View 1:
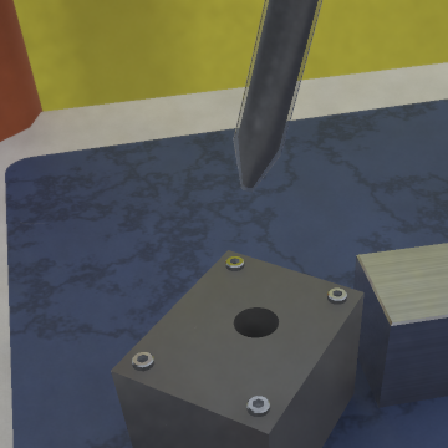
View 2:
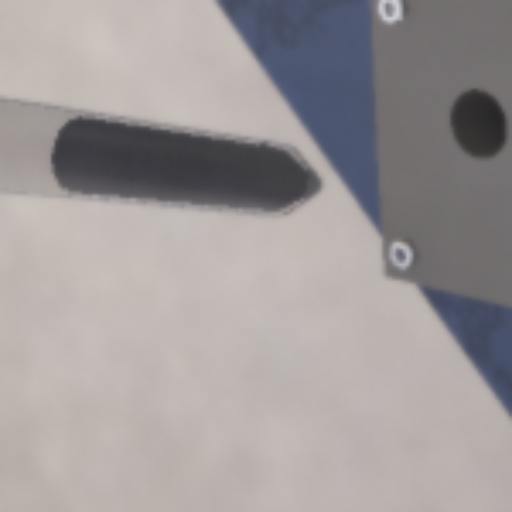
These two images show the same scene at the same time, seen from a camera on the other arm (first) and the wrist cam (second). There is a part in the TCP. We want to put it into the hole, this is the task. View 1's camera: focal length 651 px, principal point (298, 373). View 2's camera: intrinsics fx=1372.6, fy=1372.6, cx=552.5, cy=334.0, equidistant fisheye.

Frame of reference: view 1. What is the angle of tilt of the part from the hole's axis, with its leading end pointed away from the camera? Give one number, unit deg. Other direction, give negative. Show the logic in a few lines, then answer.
If it were straight, the part would be seen about 60° from end-on
It's seen about 73° from end-on
Its rear end leans 73 - 60 = 13° away from the camera, so its leading end points towards the camera
Final answer: -13
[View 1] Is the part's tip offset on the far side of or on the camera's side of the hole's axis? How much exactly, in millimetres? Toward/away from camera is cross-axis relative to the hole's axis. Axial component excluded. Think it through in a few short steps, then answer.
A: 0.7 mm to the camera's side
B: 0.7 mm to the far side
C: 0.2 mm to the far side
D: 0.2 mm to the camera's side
View 1: leading end at (247, 189), hole at (256, 322)
View 2: leading end at (315, 185), hole at (478, 124)
Let g be the gap along the axis, d the offset away from view 1's camera, and s the offset to the right in view 1
s ≈ -0.5 mm
In view 1 it looks 28.0 mm out along the axis: 0.75 g + 0.66 d = 28.0
In view 2 it looks 0.8 mm across the axis (down is positive): -0.98 d - 0.17 s = 0.8
Solving: g = 38.0 mm, d = -0.7 mm
Final answer: A
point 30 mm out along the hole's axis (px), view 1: (251, 220)
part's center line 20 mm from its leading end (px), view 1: (271, 91)
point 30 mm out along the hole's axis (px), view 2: (354, 165)
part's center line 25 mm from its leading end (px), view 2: (204, 170)
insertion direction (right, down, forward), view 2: [0.56, -0.32, 0.76]
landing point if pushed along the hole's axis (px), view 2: (478, 129)
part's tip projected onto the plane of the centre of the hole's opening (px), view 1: (254, 324)
